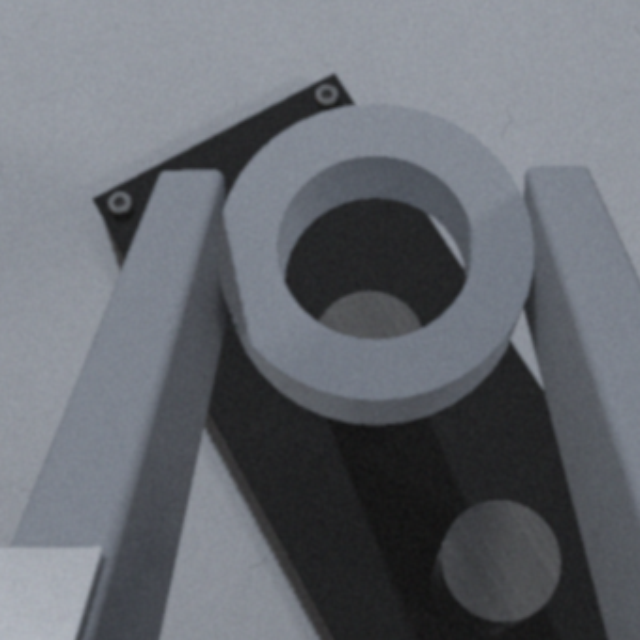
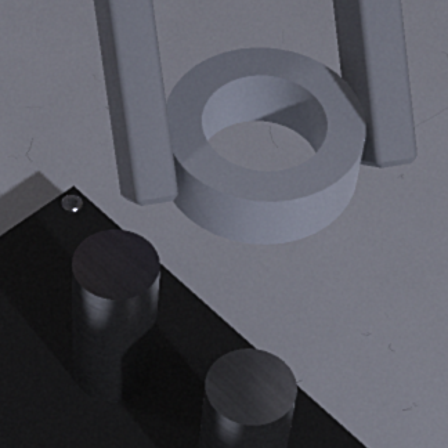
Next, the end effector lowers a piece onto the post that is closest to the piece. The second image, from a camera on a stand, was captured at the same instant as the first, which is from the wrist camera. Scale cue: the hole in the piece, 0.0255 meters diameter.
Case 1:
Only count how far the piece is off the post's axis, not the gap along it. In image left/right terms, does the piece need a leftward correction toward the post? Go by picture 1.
Yes
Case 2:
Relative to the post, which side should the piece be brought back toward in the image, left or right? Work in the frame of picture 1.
Left
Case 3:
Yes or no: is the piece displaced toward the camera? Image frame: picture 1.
Yes
